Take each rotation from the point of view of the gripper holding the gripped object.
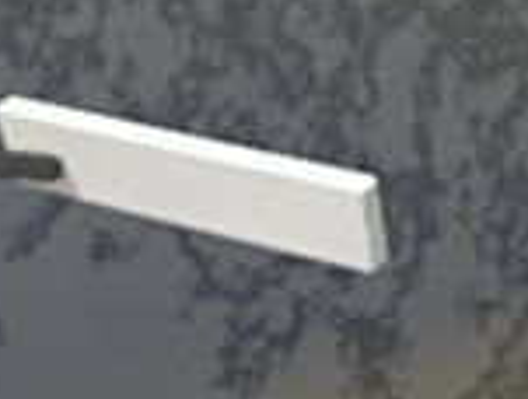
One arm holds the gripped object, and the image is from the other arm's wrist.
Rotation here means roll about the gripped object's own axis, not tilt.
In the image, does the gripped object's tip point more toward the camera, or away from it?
toward
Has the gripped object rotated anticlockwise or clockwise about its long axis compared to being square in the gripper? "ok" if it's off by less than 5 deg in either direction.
clockwise
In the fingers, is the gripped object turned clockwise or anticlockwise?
clockwise
